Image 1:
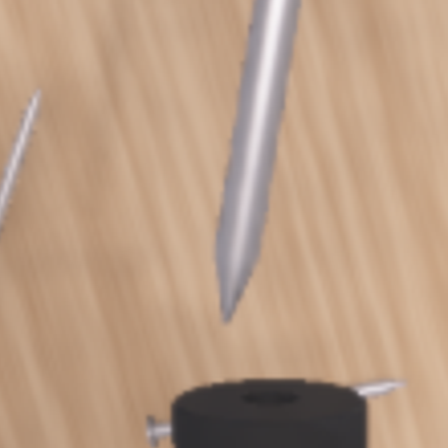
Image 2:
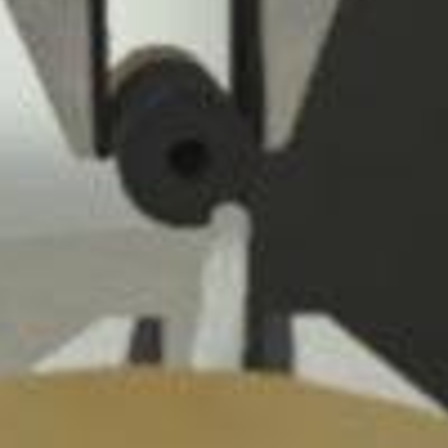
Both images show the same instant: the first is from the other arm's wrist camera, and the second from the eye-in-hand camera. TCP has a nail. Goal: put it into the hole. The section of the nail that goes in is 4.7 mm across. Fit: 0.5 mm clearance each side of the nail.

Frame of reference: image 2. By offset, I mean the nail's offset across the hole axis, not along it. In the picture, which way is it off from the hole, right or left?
right

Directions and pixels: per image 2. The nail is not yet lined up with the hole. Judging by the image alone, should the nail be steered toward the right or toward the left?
Toward the left

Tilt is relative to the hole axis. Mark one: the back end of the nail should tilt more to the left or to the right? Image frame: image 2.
right

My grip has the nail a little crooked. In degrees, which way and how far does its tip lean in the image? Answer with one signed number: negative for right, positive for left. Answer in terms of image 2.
-9°

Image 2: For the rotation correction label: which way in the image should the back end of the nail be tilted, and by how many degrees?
Right, 9°

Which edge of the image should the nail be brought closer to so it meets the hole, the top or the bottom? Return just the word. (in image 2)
top

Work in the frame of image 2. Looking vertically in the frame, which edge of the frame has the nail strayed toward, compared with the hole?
The bottom edge

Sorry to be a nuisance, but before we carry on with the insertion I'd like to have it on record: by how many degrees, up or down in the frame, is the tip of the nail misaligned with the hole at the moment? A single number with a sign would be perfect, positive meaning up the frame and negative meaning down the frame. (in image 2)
+2°

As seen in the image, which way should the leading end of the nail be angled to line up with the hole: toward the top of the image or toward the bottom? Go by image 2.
bottom
